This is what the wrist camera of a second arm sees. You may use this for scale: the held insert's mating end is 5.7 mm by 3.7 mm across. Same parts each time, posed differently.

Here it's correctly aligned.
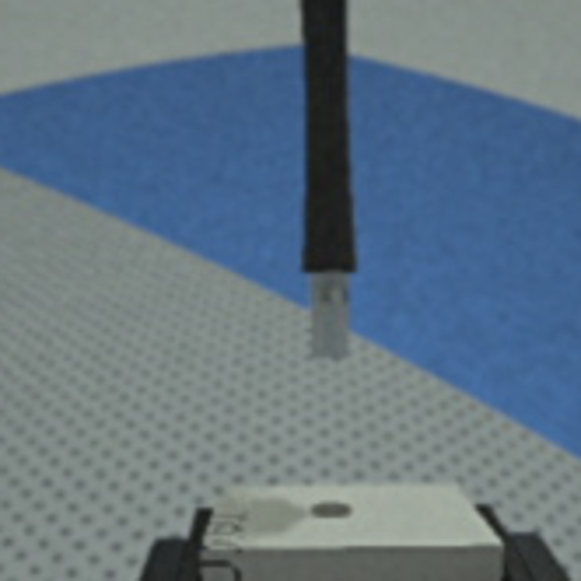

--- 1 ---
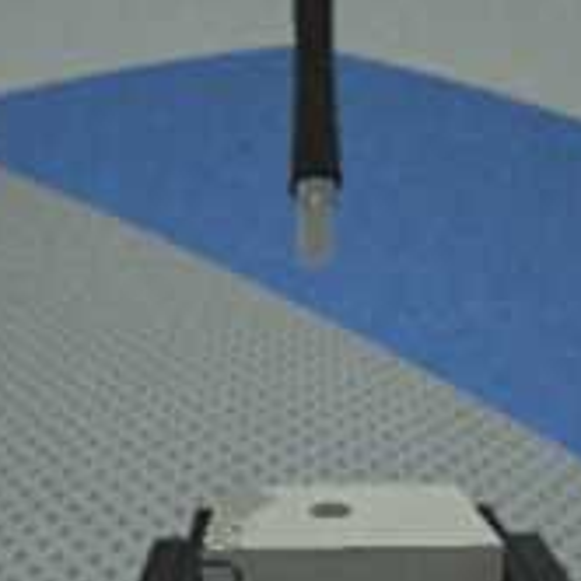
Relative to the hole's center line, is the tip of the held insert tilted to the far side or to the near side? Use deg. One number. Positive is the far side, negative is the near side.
-10

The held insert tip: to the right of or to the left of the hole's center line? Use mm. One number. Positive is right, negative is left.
-1

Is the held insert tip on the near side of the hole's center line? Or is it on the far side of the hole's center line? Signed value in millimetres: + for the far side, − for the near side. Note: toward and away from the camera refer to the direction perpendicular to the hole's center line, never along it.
7

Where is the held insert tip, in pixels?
[316, 261]

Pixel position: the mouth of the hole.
[330, 510]

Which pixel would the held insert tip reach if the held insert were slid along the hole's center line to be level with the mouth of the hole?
[318, 494]

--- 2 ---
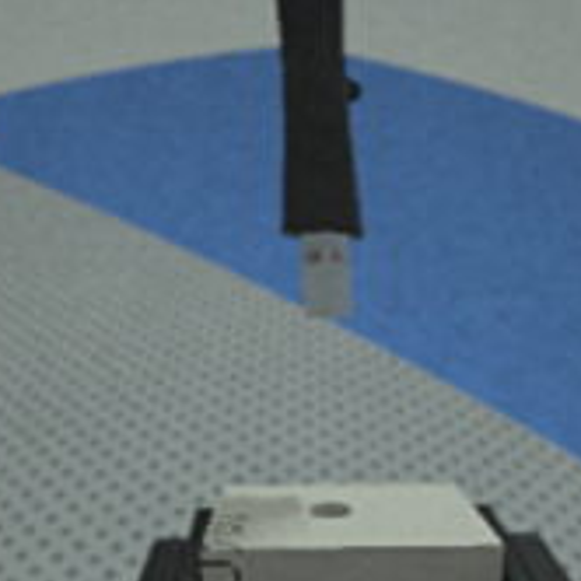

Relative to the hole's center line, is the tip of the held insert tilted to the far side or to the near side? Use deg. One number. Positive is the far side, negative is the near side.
-2

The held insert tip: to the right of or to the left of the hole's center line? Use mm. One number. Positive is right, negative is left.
0

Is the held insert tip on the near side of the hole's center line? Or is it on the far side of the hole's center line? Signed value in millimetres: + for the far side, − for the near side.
2

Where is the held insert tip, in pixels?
[328, 318]

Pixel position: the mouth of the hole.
[330, 510]

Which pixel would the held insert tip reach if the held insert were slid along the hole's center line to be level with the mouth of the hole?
[330, 506]

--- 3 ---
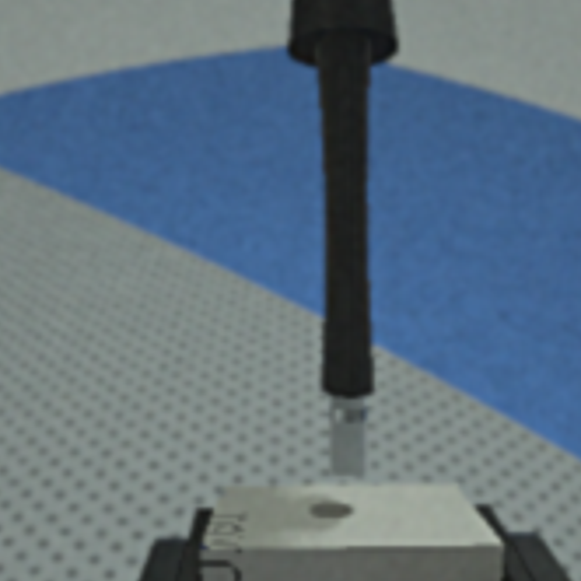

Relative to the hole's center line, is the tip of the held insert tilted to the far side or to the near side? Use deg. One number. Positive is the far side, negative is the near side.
0

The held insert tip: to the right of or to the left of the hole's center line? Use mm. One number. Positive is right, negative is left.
2

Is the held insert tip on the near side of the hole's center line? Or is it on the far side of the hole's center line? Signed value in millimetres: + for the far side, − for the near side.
1

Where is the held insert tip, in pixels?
[347, 470]

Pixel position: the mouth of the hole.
[330, 510]

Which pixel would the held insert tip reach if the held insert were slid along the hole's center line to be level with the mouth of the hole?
[347, 508]

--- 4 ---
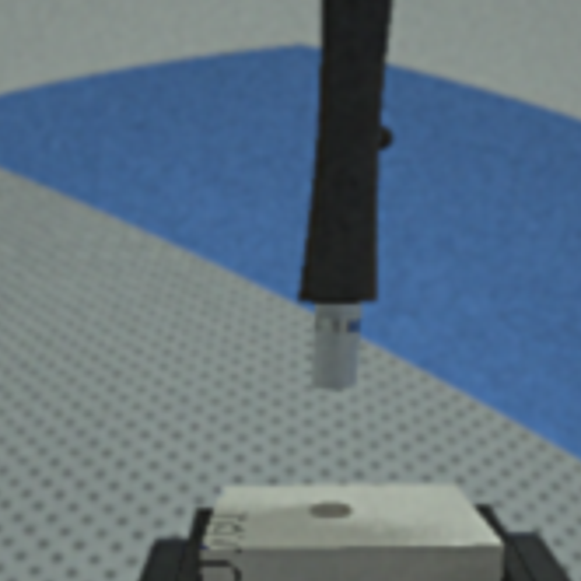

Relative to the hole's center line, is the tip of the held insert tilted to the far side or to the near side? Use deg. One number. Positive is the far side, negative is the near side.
3

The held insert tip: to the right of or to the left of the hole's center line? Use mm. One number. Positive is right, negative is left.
0

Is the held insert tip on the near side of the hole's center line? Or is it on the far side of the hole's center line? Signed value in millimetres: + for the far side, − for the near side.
-2

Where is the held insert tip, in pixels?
[333, 385]

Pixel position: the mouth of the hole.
[330, 510]

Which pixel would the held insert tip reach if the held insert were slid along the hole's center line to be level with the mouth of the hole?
[334, 514]

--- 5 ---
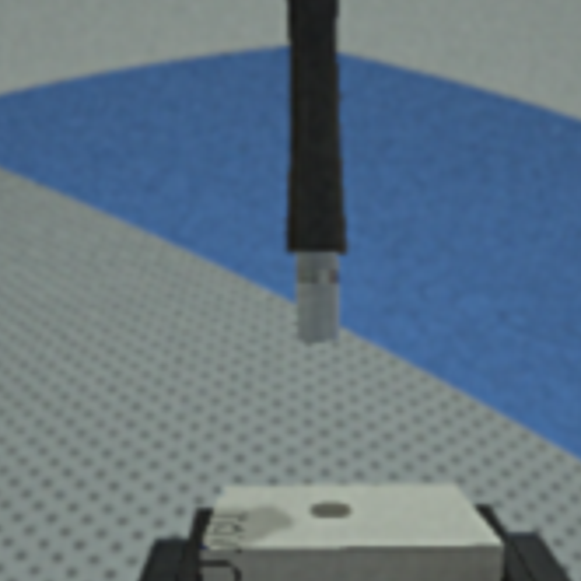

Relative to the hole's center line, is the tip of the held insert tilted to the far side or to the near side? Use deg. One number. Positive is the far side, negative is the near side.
0

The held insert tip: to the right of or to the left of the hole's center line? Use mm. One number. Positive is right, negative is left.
-1

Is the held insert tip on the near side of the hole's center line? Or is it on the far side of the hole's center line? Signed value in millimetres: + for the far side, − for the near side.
-3

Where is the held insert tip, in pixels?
[318, 340]

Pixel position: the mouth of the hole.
[330, 510]

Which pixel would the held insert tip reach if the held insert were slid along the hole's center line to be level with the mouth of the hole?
[319, 518]

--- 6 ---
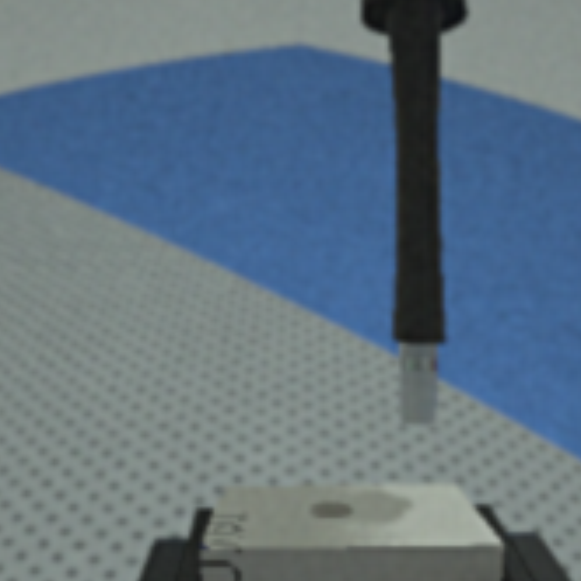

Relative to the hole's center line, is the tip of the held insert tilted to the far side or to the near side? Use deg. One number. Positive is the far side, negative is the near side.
0

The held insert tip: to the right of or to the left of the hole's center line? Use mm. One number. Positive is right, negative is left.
9

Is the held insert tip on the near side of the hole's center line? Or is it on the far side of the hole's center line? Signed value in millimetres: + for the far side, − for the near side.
4

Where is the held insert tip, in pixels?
[417, 420]

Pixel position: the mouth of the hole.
[330, 510]

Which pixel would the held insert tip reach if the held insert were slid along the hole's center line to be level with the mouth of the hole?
[415, 502]

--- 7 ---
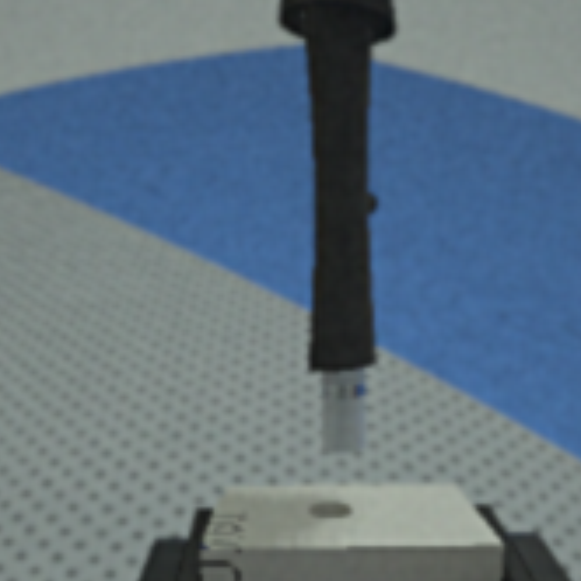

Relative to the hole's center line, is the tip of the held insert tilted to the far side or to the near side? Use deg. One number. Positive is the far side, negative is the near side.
0

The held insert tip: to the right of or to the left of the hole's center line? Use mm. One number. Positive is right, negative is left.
1

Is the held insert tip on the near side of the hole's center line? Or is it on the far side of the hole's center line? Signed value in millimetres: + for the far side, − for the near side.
0

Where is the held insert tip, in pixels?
[344, 448]

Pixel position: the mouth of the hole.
[330, 510]

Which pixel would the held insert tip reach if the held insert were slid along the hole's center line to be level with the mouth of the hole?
[344, 510]
